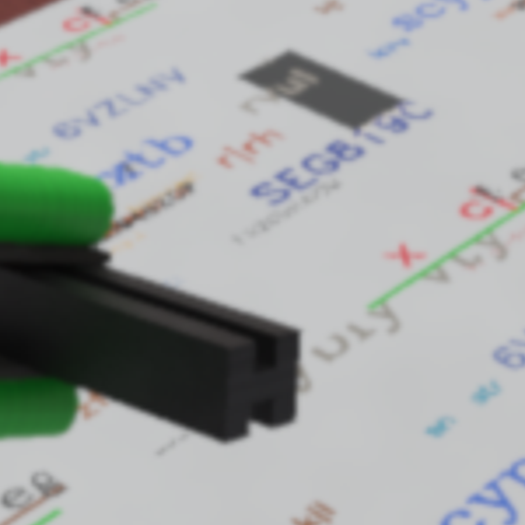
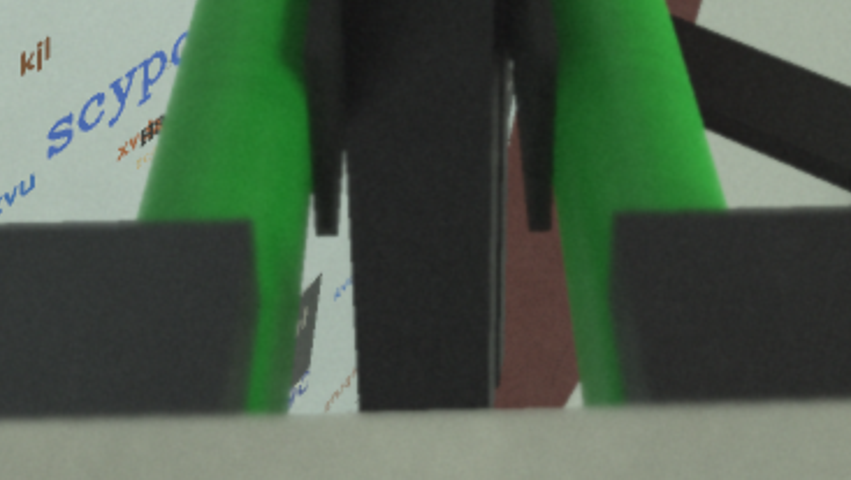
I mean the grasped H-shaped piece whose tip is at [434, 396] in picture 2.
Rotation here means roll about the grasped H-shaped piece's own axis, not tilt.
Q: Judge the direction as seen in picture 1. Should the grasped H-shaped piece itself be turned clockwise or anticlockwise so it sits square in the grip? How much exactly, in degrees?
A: 10° clockwise

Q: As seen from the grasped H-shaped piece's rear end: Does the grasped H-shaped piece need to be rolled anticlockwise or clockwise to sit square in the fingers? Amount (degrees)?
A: 10° anticlockwise

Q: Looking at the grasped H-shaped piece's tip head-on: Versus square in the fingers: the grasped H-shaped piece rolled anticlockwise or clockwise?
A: Anticlockwise

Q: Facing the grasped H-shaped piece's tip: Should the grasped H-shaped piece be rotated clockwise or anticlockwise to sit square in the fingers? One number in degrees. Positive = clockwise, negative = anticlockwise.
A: +10
